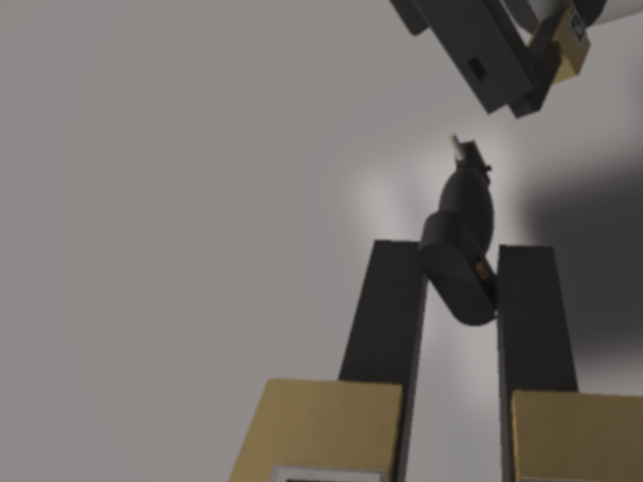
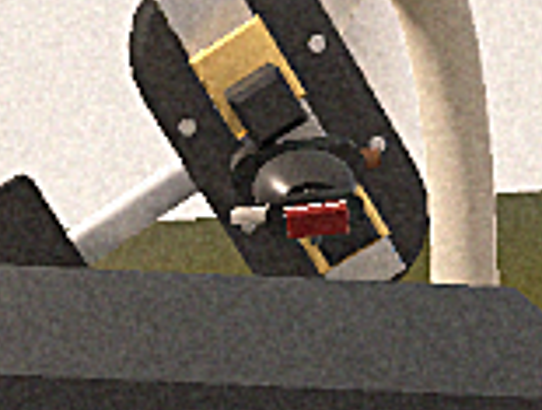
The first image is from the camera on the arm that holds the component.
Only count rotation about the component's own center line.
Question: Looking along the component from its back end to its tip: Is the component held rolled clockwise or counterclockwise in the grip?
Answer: counterclockwise
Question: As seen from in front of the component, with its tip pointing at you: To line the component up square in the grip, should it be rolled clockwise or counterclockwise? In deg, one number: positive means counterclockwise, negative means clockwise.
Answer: 26
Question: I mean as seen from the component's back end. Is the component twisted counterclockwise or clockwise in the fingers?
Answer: counterclockwise
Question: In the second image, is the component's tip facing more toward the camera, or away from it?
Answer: toward
